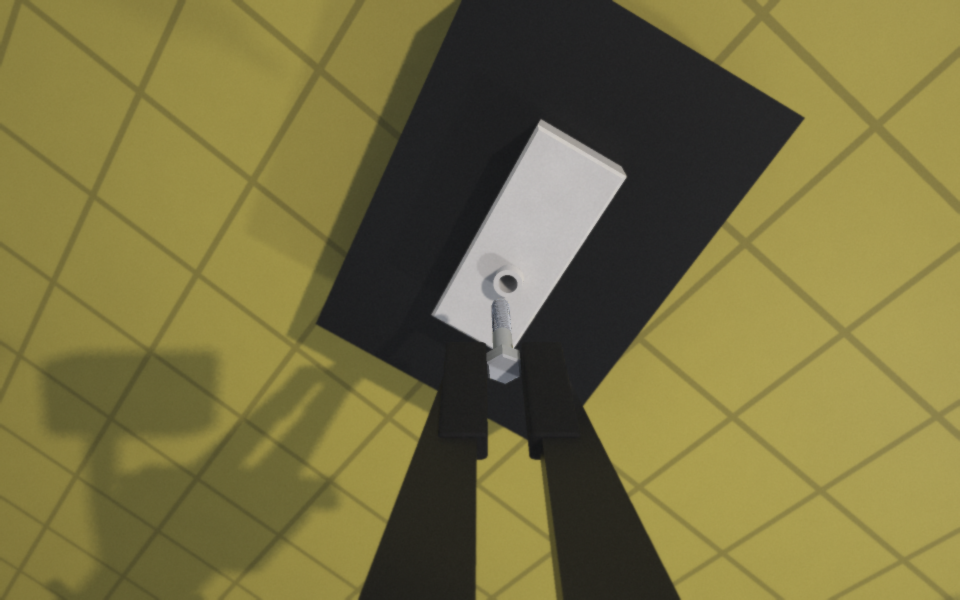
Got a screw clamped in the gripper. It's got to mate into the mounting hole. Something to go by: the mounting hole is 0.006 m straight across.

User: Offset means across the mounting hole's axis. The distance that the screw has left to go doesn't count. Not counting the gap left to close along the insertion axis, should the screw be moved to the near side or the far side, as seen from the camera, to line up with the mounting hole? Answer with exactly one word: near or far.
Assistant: far
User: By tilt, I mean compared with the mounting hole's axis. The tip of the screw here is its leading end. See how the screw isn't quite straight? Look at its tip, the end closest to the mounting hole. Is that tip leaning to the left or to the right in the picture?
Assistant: Left
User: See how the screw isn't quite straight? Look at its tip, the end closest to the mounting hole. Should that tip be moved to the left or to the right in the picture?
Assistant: Right
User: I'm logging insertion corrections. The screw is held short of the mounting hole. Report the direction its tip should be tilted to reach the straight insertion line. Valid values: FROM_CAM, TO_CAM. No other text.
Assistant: FROM_CAM
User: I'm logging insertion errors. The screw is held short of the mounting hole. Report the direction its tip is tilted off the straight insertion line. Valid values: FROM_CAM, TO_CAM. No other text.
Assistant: TO_CAM
